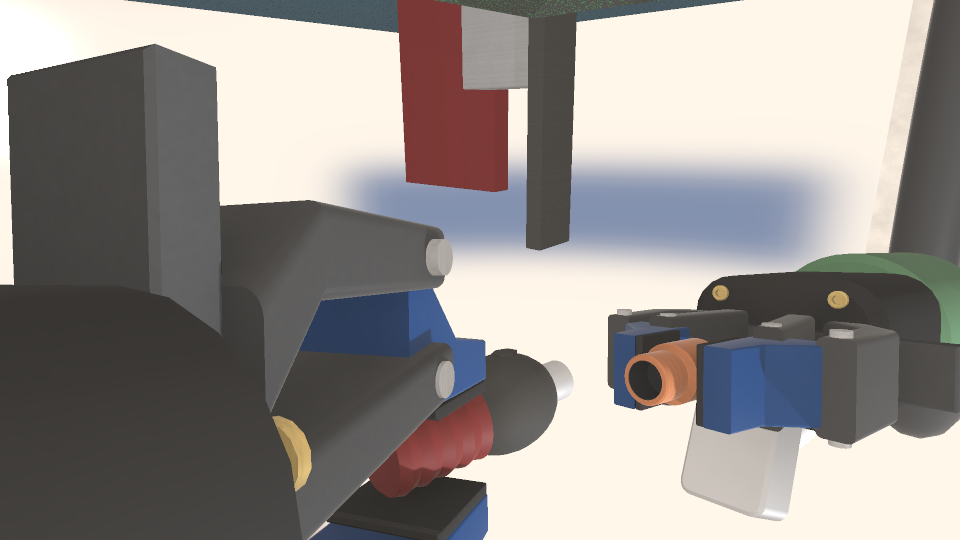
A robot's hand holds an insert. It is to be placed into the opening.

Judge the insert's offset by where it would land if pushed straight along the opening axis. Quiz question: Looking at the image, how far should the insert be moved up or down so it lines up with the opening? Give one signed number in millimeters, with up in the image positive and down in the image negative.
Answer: -4.3 mm

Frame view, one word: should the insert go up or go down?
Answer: down

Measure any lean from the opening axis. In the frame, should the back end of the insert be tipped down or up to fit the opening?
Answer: up
